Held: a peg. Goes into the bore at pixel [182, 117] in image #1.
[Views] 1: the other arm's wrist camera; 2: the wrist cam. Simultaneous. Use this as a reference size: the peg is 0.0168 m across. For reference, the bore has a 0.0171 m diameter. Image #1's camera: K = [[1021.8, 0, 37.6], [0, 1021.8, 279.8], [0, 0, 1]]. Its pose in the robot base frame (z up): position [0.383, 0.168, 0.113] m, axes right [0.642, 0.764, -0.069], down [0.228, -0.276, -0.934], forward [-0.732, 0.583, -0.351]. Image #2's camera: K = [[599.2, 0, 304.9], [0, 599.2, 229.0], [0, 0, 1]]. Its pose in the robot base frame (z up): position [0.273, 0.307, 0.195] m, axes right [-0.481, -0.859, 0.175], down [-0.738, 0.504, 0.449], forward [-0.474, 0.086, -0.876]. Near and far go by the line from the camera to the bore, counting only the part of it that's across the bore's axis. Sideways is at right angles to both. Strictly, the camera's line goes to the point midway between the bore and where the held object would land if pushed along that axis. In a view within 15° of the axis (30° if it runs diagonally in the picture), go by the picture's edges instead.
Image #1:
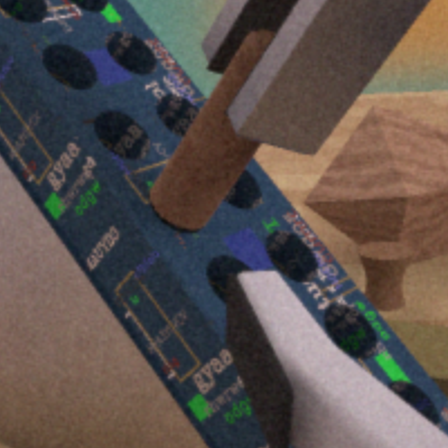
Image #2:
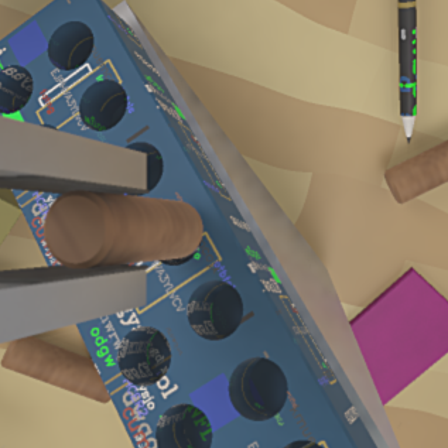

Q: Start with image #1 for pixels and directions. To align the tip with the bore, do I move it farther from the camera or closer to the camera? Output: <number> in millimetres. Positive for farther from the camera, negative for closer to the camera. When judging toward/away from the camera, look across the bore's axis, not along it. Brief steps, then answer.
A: Image #1: tip at x=176, y=209, bore at x=182, y=117
Image #2: tip at x=177, y=229, bore at x=144, y=356
Let g be the gap along the axis, d the offset away from image #1's camera, and s the offset to the right in image #1
s ≈ 14.5 mm
In image #1 it looks -19.3 mm out along the axis: 0.82 g + 0.57 d - 0.02 s = -19.3
In image #2 it looks -35.3 mm across the axis (down is positive): 0.72 d - 0.69 s = -35.3
Solving: g = 1.2 mm, d = -35.1 mm
=> 35.1
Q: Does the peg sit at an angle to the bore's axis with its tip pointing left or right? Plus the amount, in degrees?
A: 6° right
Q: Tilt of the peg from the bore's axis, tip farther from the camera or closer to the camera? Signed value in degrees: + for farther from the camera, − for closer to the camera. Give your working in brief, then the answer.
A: If it were straight, the peg would be seen about 51° from end-on
It's seen about 57° from end-on
Its tail end leans 57 - 51 = 6° farther from the camera, so its tip points closer to the camera
=> -6
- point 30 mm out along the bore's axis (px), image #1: x=241, y=41
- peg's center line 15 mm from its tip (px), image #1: x=204, y=166
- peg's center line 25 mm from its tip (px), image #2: x=135, y=229
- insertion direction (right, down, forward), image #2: [0.23, 0.15, 0.96]
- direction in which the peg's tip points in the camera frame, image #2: [0.21, 0.00, 0.98]
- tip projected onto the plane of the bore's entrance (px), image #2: x=179, y=230
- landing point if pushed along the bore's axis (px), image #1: x=174, y=212
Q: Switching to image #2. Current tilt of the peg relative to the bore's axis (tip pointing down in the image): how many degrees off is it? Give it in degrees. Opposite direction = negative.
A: -9
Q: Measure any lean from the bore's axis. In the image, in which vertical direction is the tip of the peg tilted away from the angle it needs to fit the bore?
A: Up
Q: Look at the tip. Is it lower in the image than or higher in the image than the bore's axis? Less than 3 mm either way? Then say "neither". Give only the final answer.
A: higher
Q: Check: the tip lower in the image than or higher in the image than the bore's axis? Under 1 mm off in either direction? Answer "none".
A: higher
